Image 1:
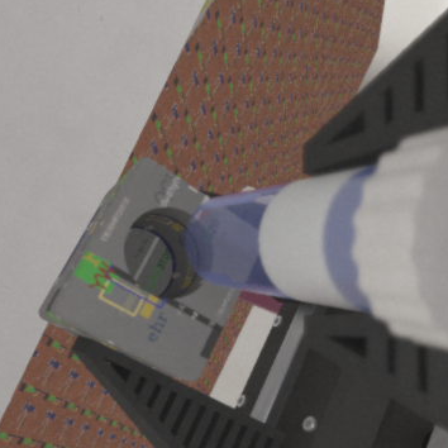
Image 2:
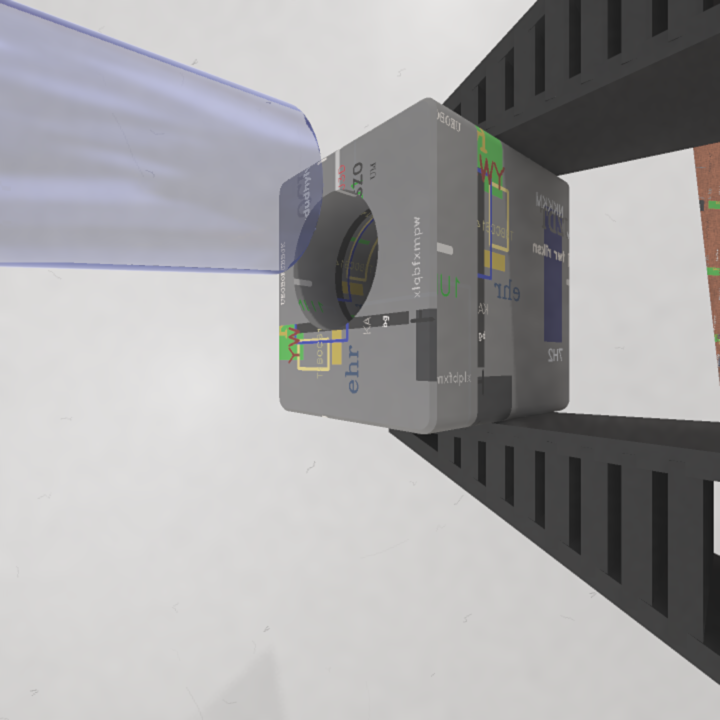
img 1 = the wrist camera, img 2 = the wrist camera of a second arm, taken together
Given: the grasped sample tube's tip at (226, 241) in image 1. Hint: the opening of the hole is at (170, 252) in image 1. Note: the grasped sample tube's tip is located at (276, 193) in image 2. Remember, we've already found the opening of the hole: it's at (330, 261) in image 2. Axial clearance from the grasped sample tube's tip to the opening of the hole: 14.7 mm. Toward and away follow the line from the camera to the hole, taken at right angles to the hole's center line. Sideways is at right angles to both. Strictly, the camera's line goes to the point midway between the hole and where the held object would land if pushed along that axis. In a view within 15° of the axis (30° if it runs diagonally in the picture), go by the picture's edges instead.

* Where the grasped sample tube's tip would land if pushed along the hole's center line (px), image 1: (204, 249)
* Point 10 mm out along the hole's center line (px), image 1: (183, 248)

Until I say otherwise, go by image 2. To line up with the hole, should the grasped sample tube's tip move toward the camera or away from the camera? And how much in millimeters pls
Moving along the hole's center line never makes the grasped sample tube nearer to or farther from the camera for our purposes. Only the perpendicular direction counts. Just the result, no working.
Away, 5.1 mm

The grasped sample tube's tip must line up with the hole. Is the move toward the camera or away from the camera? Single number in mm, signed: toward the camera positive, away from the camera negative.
-5.1
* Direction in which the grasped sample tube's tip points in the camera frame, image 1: [-0.47, -0.10, 0.88]
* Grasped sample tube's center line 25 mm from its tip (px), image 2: (51, 151)
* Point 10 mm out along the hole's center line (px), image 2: (279, 251)
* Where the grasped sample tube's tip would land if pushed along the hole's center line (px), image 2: (359, 217)
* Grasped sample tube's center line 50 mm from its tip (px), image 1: (353, 240)

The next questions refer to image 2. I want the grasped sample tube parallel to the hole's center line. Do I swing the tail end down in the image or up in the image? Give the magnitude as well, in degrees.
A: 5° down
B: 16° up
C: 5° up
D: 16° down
C

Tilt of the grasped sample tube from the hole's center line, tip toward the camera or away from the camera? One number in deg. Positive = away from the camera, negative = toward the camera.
6

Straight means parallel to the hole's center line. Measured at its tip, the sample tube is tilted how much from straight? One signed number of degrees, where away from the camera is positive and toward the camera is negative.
+6°

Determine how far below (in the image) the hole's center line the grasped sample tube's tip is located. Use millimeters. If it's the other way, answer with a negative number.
-7.8

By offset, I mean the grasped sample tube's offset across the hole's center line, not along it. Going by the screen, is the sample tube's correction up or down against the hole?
The correction is down on the screen.

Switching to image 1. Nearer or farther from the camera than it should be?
farther

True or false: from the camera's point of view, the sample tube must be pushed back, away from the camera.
False
